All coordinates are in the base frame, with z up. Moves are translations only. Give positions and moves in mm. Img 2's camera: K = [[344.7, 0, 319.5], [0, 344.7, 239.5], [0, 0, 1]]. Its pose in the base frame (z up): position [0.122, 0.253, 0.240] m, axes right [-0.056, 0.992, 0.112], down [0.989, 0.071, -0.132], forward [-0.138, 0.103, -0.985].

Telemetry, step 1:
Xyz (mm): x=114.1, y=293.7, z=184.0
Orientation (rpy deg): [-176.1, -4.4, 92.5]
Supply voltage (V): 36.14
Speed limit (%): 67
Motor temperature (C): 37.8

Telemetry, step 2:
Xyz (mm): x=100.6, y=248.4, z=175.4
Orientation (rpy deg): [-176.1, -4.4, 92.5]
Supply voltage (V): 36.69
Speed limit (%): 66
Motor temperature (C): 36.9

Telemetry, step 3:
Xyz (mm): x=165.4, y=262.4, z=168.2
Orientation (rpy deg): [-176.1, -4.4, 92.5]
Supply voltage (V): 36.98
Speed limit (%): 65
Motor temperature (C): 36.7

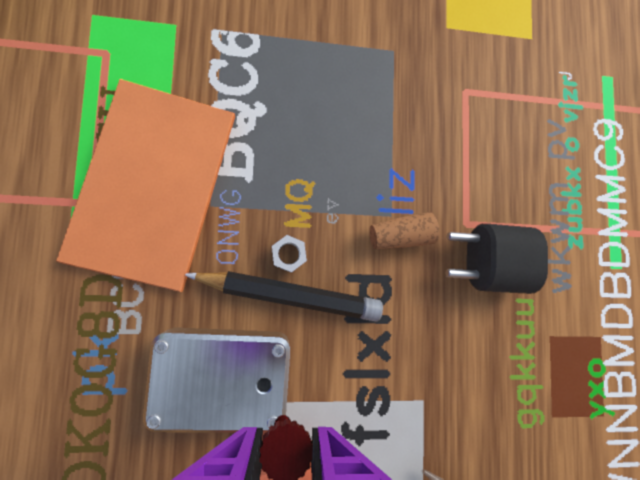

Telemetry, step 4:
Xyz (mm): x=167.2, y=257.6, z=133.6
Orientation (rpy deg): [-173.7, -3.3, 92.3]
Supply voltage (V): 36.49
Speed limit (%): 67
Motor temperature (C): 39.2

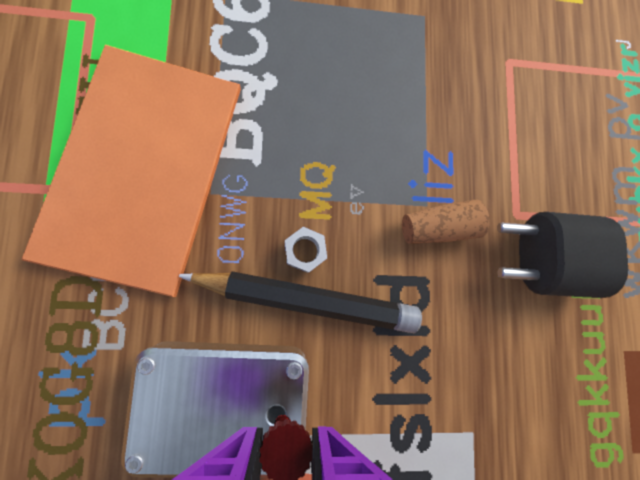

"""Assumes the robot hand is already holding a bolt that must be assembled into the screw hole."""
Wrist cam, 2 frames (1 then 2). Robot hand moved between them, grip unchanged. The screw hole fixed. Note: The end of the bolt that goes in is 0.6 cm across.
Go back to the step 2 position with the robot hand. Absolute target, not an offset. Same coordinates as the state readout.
x=100.6, y=248.4, z=175.4
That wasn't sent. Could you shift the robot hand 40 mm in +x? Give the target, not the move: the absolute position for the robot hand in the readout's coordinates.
x=207.2, y=257.6, z=133.6
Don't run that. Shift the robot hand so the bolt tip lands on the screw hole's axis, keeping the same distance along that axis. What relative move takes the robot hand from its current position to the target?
x=-1.4, y=-2.3, z=0.0
